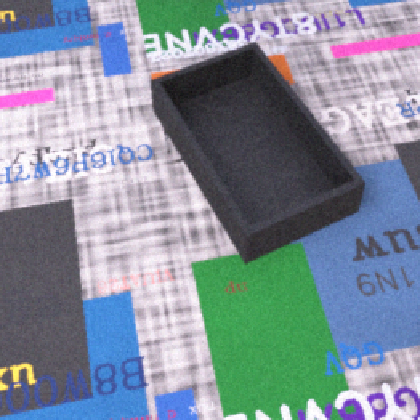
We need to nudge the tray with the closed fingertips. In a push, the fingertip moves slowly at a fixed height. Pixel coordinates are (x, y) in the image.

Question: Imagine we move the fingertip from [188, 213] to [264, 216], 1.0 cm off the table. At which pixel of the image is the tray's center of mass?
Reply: [250, 148]

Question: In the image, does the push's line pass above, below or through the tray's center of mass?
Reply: Below it

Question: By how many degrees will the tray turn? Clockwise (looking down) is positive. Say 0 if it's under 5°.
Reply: -26
